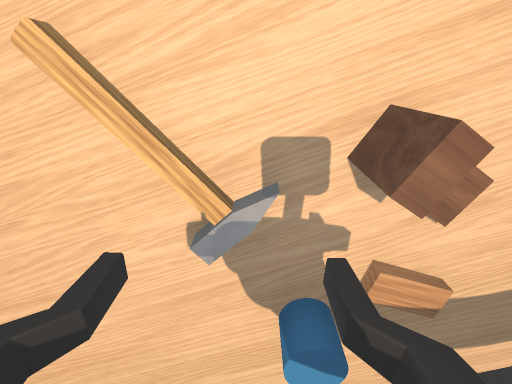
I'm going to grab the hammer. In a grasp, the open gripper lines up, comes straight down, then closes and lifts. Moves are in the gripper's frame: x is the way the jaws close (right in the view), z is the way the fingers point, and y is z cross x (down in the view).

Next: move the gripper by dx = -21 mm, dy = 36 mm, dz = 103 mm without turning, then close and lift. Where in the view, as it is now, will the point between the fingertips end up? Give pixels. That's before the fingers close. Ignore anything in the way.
(214, 219)

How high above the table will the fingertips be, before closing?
13 mm

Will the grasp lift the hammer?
Yes.

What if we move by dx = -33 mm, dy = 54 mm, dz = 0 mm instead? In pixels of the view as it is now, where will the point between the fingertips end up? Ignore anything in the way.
(157, 359)

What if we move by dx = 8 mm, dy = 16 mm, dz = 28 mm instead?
(248, 258)

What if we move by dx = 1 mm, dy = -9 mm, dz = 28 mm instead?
(233, 215)

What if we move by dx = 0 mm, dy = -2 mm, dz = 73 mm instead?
(237, 190)
